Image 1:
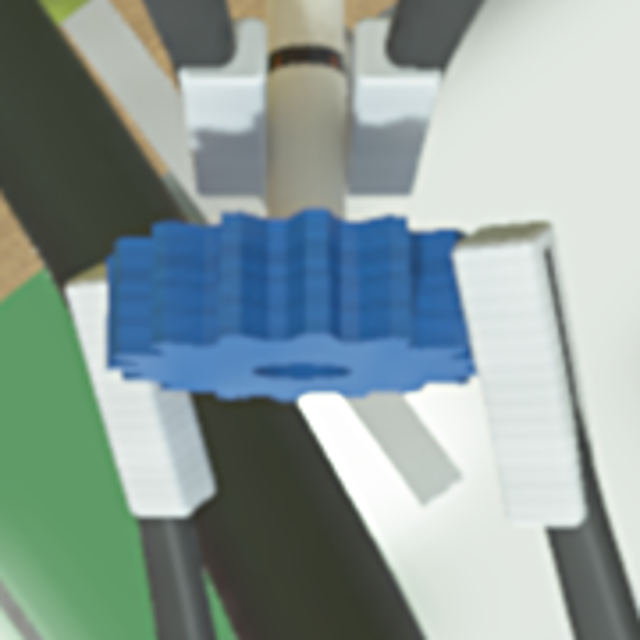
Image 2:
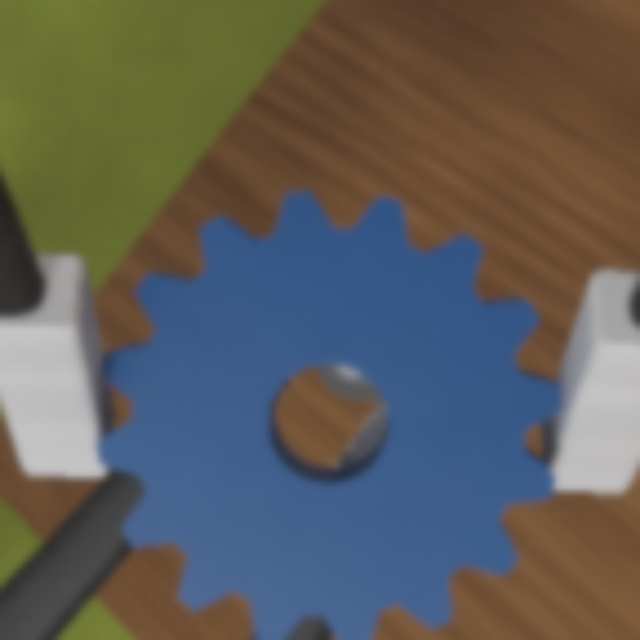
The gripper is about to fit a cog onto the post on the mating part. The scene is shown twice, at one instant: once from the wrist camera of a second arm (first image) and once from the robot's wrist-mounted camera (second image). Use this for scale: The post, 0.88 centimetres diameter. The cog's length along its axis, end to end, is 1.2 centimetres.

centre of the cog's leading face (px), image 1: (301,262)
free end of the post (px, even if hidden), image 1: (306,267)
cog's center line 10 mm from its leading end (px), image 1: (301,355)
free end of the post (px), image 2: (362,357)
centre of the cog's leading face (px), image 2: (332,412)
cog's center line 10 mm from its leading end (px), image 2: (328,422)
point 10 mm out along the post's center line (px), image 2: (360,363)
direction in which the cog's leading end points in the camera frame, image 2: [0.09, -0.23, 0.97]
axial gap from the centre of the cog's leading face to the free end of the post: 1 mm
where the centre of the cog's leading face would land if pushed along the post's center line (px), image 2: (332,411)
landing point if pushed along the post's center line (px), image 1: (301,253)

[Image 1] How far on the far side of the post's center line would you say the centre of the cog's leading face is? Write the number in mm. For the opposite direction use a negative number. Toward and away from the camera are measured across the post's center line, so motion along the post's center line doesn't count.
-6

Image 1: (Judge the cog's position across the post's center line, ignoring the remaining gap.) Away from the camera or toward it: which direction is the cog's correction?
Away from the camera.
